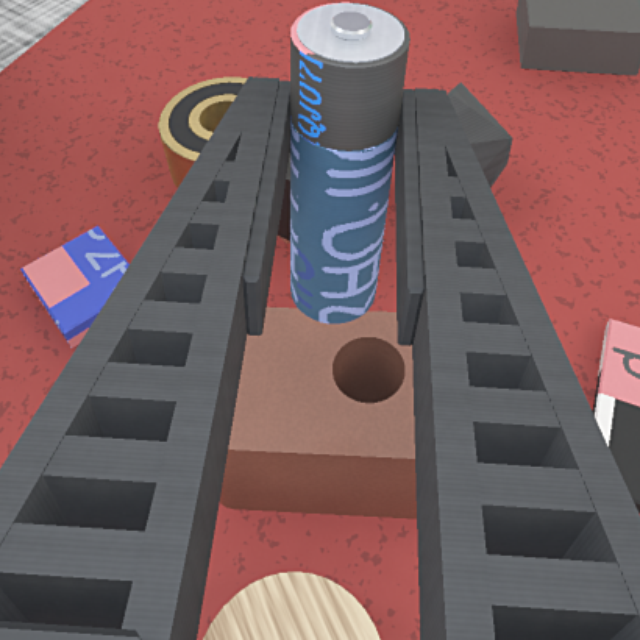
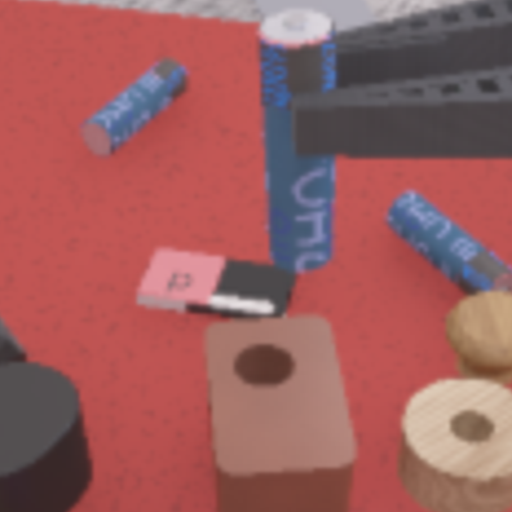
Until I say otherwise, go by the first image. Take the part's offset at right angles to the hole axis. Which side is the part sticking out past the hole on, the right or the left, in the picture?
left
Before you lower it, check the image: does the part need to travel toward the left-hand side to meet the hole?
No
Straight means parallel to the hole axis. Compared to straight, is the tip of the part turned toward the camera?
Yes
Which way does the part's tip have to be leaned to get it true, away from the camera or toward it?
Away
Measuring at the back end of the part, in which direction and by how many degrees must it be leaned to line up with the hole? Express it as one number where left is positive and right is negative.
+3.8°
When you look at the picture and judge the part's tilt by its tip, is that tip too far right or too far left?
The tip is too far left.
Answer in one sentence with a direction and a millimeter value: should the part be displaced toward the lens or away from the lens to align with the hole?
It should be displaced 7.0 mm away from the lens.
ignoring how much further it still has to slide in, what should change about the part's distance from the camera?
make it farther
